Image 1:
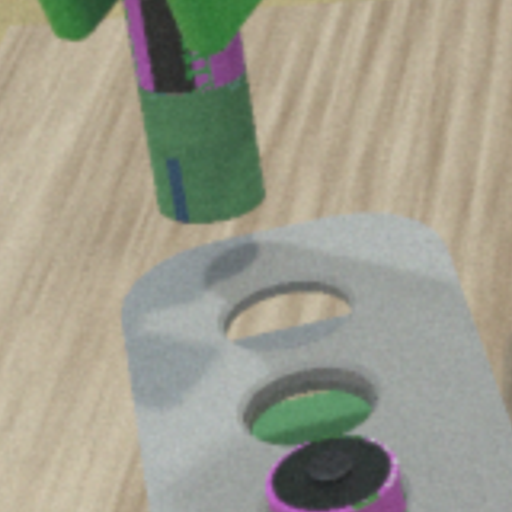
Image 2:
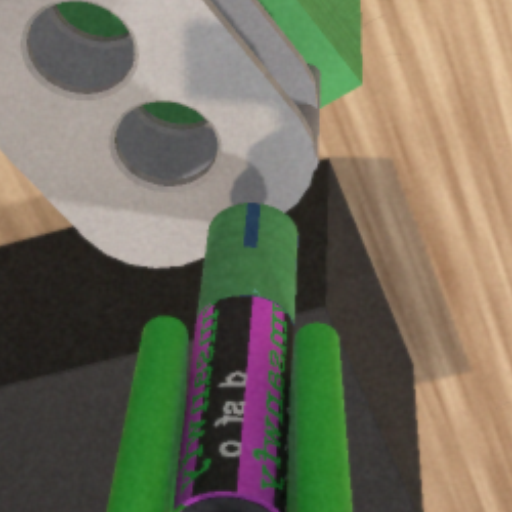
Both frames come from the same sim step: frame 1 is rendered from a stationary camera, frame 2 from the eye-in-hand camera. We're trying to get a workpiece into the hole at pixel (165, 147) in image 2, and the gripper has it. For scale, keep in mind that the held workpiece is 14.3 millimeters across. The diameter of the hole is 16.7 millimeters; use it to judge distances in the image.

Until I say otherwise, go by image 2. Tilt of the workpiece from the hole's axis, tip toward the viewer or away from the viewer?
toward

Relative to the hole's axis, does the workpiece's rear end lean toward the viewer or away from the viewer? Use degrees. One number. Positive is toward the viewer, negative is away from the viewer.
-6

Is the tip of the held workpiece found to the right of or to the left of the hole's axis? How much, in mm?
16 mm right

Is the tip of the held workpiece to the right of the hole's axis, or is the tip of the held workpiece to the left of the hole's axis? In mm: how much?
16 mm right

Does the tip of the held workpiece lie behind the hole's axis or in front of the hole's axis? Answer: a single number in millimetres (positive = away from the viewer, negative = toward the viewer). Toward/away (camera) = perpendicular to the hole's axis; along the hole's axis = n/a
8

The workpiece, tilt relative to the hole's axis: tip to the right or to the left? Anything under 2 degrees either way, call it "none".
none

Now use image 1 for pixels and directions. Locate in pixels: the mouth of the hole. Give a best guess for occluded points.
(286, 311)

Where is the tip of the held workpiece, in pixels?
(212, 203)

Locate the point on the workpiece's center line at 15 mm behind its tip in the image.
(195, 100)

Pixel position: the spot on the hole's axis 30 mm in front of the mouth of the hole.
(242, 113)

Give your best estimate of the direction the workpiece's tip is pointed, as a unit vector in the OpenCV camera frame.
[0.05, 0.88, 0.47]

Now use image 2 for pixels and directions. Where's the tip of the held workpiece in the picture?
(253, 233)

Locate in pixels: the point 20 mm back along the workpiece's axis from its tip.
(244, 334)

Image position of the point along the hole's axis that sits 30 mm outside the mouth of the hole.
(136, 272)

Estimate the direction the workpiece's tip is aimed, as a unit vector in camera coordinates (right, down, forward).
[0.01, -0.57, 0.82]

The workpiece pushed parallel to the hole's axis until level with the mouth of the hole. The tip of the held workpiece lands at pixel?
(256, 198)

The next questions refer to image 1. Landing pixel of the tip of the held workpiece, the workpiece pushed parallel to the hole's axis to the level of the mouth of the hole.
(225, 258)
